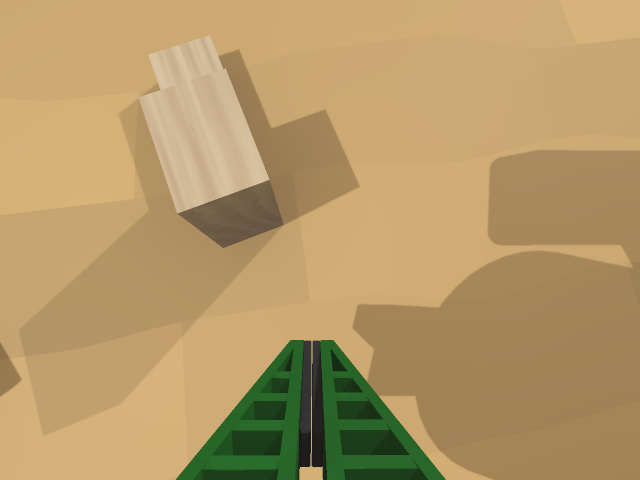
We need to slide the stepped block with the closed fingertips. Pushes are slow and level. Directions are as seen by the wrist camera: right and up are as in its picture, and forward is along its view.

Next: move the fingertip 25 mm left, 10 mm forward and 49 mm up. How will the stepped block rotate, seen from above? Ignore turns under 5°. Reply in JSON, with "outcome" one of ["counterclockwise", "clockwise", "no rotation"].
{"outcome": "no rotation"}
